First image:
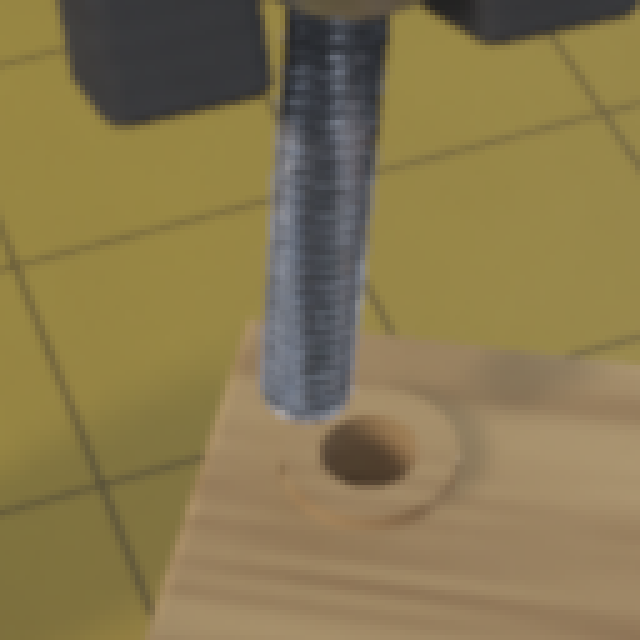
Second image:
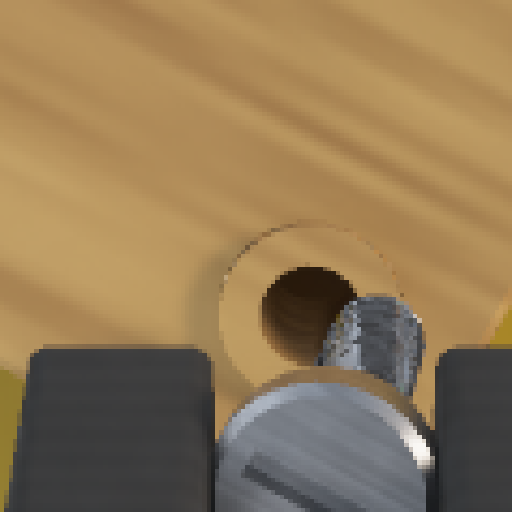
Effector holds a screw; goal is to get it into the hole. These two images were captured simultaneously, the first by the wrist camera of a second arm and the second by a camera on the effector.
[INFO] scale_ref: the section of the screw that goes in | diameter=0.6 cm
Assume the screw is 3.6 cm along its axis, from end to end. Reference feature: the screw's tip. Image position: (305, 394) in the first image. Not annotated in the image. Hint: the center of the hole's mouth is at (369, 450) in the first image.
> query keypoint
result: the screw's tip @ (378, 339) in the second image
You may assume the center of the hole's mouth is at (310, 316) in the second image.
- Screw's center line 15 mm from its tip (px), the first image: (321, 206)
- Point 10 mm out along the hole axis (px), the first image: (368, 340)
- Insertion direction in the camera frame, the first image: [0.06, 0.58, 0.81]
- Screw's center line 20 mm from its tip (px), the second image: (349, 419)
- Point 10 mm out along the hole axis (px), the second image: (309, 350)
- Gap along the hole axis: 6.5 mm
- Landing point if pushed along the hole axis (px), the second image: (376, 318)
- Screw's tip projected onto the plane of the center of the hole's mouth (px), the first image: (308, 464)
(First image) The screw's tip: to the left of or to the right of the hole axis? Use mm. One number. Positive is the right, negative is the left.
-4.1
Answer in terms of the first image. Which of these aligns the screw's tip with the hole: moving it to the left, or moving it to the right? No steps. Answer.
Right
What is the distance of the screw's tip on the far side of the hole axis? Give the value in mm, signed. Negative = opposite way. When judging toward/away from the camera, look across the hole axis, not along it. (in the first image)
-1.0
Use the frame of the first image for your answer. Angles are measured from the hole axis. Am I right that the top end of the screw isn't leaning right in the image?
No
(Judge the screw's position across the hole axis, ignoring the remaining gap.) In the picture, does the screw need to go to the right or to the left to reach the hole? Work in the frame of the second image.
It needs to go to the left.
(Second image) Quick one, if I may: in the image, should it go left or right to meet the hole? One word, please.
left
